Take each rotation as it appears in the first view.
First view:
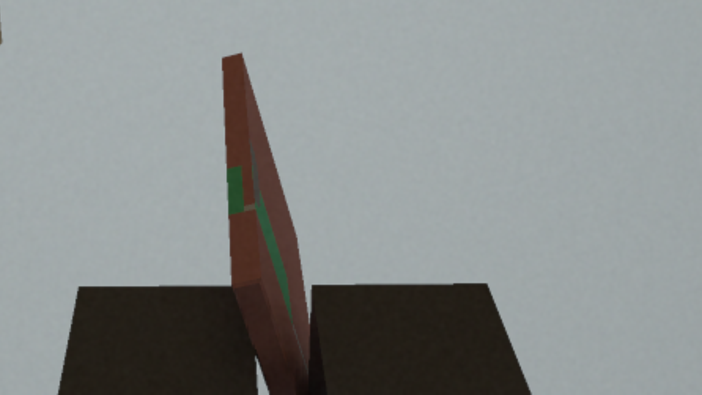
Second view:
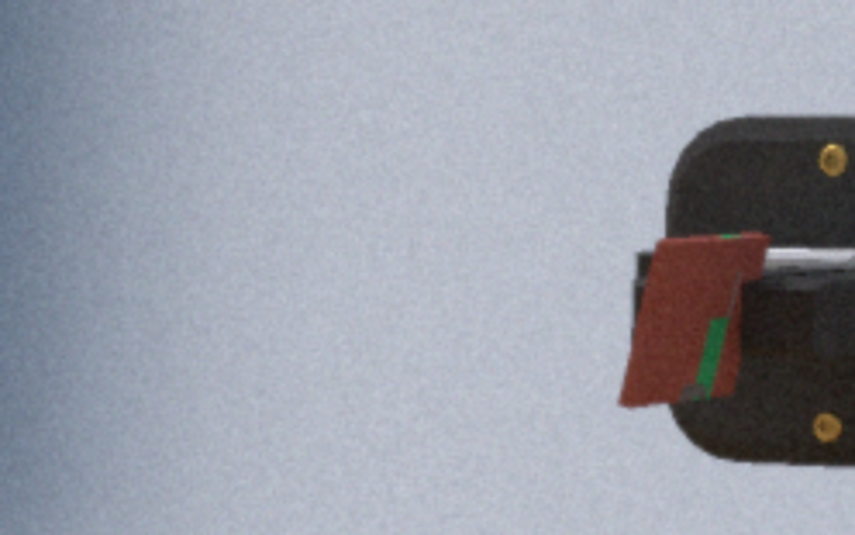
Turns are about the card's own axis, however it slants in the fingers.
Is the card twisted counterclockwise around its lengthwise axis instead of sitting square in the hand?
Yes
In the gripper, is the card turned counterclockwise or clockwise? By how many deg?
Counterclockwise, 14°
